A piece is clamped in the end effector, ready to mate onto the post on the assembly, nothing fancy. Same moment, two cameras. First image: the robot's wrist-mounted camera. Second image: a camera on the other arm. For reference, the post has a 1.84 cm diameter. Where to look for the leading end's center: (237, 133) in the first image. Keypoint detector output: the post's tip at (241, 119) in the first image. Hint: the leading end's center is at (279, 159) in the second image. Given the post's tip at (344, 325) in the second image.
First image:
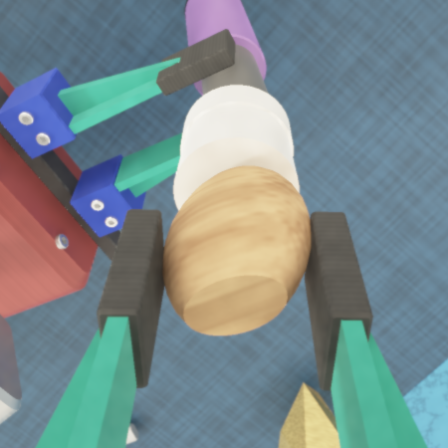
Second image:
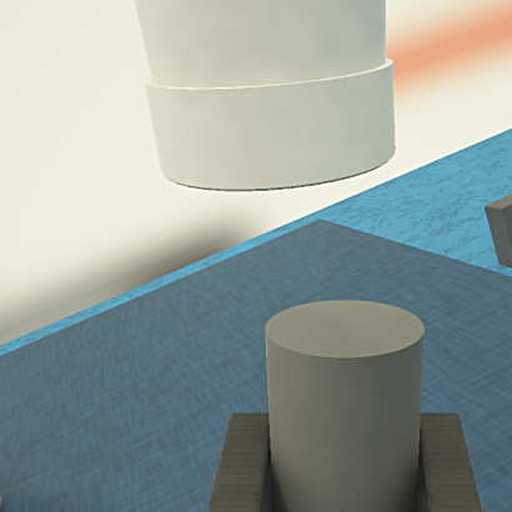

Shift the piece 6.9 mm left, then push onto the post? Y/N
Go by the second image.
No. That move goes the wrong way. Swing the piece's rear end 4° right and 5° away from the camera, pivoting on its leading end. Move the piece 6.9 mm right. Then guide it straight on.
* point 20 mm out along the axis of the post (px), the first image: (251, 158)
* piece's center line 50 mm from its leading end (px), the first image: (235, 285)
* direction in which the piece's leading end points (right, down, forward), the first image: [0.01, -0.51, 0.86]
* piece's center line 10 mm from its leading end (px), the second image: (268, 57)
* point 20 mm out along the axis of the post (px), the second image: (344, 148)
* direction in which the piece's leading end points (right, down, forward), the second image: [0.06, 0.88, 0.47]
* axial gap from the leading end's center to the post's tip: 18.9 mm
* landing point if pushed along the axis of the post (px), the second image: (285, 326)
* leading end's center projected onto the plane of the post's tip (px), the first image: (229, 99)
